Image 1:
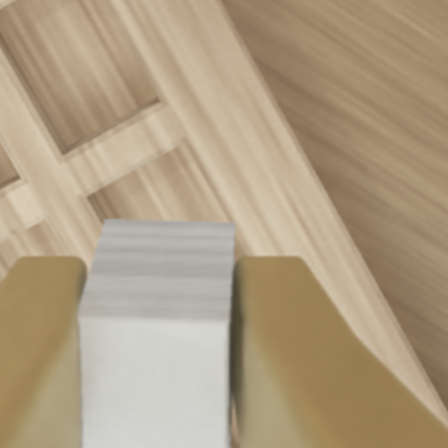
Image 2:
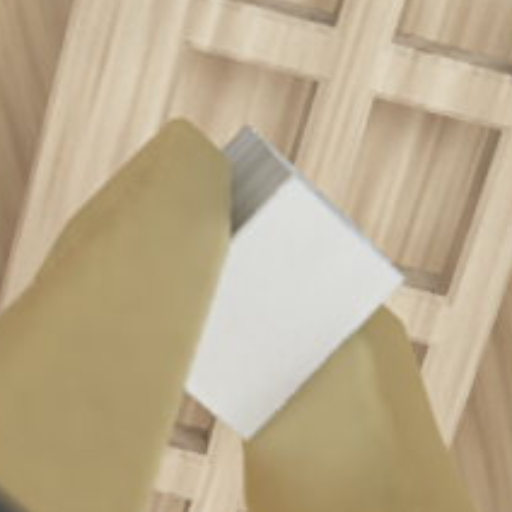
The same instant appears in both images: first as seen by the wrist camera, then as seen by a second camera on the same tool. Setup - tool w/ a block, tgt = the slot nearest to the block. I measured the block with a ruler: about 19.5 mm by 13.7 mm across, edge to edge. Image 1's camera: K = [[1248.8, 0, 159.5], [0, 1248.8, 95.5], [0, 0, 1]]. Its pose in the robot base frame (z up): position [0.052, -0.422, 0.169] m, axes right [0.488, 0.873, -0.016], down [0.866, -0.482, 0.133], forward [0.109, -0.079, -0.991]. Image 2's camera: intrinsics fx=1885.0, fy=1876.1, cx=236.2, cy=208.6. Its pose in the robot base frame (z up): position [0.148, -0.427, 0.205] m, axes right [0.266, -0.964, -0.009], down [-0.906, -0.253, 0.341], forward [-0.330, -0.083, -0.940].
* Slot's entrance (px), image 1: (173, 238)
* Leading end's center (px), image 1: (170, 302)
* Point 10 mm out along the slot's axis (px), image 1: (172, 258)
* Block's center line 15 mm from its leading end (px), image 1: (159, 377)
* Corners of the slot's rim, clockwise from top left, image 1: (85, 197), (183, 144), (259, 278), (162, 330)
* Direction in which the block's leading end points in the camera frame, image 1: [0.08, -0.32, 0.94]
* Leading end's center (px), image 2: (226, 244)
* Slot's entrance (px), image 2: (228, 153)
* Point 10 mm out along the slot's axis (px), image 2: (227, 183)
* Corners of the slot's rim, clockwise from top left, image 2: (188, 48), (319, 83), (268, 253), (140, 220)
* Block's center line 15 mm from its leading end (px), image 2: (256, 289)
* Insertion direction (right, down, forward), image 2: [0.01, -0.34, 0.94]
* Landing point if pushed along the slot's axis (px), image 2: (229, 153)
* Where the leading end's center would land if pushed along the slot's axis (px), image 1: (172, 238)
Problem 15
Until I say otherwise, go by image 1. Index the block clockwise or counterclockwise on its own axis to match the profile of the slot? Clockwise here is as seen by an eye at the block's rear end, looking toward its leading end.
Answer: Counterclockwise
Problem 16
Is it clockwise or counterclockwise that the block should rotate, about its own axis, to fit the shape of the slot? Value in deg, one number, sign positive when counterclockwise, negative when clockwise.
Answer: 29
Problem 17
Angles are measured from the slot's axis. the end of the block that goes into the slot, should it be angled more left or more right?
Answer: left
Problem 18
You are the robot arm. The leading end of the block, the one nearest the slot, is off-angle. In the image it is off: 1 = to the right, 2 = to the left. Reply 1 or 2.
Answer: 1
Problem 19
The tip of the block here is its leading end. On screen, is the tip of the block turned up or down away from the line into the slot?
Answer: up
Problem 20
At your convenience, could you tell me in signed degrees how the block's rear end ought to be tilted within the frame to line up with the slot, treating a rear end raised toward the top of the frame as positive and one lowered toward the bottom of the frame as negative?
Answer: +11°
